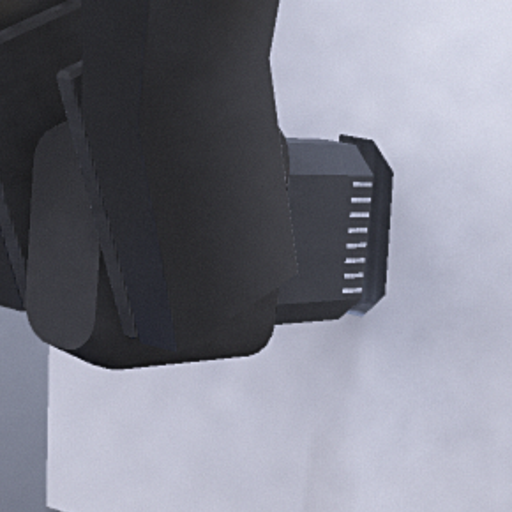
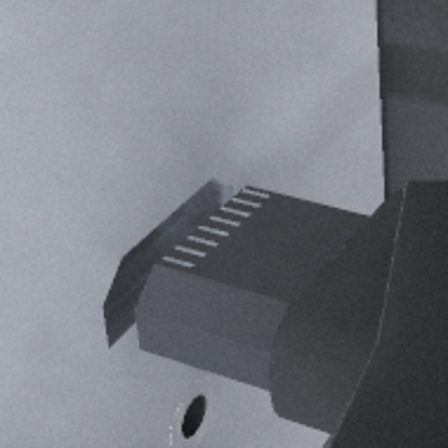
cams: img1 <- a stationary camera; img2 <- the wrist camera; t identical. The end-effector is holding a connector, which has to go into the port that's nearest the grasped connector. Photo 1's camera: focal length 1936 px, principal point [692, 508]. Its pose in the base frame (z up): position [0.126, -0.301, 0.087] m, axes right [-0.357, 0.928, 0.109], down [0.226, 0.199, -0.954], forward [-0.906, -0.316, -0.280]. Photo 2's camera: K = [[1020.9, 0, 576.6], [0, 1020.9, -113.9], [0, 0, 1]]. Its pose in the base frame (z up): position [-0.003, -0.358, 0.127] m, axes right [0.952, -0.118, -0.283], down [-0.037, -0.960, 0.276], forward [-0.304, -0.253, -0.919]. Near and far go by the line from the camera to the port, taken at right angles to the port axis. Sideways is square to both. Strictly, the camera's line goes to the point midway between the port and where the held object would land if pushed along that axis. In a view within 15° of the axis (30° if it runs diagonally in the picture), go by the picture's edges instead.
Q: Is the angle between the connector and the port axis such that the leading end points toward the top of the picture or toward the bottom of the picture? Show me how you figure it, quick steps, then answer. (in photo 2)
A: Leading end at [204, 252]
10 mm back along its center line: [284, 275]
If it were straight, that would be at [288, 271]
The difference has a component of 4.4 px toward the bottom of the picture
At about 10.59 px/mm, that's 4.4 / 10.59 = 0.4 mm
Its tail end leans asin(0.4 / 10) = 2° that way, so its leading end points toward the top of the picture
So: up
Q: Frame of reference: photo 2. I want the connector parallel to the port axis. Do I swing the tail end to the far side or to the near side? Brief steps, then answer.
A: Leading end at [204, 252]
10 mm back along its center line: [284, 275]
If it were straight, that would be at [288, 271]
The difference has a component of 1.8 px to the near side
At about 4.47 px/mm, that's 1.8 / 4.47 = 0.4 mm
Its tail end leans asin(0.4 / 10) = 2° that way, so its leading end points to the far side
So: far side
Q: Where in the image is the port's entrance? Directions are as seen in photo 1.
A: [361, 228]
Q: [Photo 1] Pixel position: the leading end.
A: [343, 231]
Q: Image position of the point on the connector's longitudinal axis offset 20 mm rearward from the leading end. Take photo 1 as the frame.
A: [227, 235]
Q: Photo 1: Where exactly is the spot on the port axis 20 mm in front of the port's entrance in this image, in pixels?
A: [248, 241]
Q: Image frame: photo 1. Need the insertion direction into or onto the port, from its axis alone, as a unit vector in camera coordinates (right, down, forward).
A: [0.48, -0.20, 0.85]
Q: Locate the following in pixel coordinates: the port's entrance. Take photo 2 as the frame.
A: [174, 248]
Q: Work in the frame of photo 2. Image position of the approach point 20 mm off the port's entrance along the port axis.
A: [342, 285]
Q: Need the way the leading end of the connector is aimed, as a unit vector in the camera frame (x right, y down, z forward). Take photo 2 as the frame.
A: [-0.94, -0.12, 0.32]
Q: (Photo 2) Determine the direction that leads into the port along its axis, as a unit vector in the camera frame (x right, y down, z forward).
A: [-0.96, -0.10, 0.27]
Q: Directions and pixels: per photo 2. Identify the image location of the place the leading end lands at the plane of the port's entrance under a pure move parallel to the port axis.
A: [175, 246]
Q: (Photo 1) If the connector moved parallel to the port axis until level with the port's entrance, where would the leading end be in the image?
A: [362, 229]
